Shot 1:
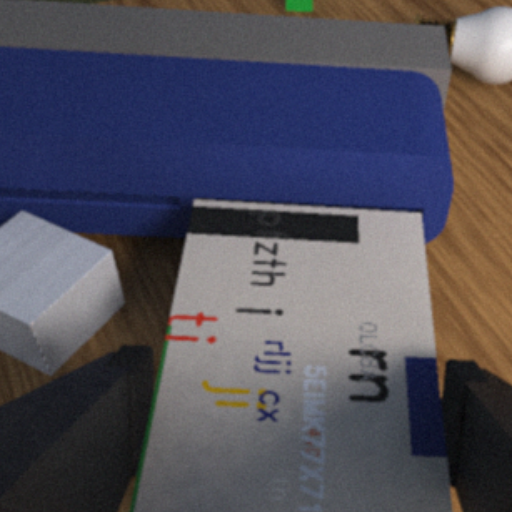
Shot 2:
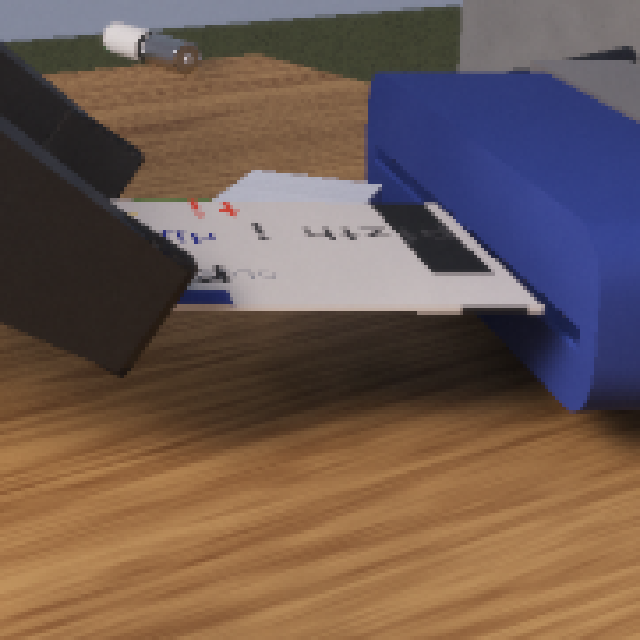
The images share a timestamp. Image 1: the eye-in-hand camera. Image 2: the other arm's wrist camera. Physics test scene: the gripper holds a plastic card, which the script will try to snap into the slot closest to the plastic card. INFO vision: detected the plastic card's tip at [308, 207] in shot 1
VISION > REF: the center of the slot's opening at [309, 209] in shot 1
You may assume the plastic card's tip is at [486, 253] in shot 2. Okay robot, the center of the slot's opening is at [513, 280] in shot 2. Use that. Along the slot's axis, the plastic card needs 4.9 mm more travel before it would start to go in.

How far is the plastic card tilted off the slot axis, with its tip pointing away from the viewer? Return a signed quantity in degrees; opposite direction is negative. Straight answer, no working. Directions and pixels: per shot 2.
0.3
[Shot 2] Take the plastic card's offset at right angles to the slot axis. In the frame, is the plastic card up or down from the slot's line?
It's up from the line in the frame.
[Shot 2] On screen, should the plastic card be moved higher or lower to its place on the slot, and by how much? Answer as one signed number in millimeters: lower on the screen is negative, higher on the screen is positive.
-4.5 mm
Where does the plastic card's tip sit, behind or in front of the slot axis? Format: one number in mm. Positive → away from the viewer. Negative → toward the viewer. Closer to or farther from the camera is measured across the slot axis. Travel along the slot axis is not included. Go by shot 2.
-1.4
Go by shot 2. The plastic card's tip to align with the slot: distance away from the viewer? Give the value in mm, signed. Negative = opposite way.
1.4
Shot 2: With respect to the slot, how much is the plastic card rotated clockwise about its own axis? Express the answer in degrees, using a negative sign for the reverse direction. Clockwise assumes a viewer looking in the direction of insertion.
0.7
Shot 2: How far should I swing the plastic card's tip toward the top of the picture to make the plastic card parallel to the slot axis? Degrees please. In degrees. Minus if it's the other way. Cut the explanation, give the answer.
1.2
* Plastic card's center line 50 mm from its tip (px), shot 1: [300, 369]
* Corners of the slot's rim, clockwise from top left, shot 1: [195, 199], [421, 210], [419, 218], [196, 207]
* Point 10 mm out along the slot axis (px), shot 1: [307, 236]
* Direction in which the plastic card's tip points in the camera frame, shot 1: [0.00, -0.78, 0.63]
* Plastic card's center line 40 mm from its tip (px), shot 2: [241, 250]
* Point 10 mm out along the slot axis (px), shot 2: [453, 281]
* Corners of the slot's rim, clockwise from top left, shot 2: [461, 225], [577, 331], [576, 348], [460, 239]
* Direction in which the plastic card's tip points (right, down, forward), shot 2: [0.99, 0.03, 0.16]
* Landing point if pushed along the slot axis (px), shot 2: [515, 252]
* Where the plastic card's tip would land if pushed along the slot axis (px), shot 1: [309, 194]
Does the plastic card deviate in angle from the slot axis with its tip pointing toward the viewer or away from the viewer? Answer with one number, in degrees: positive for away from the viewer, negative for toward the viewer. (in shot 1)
1.2
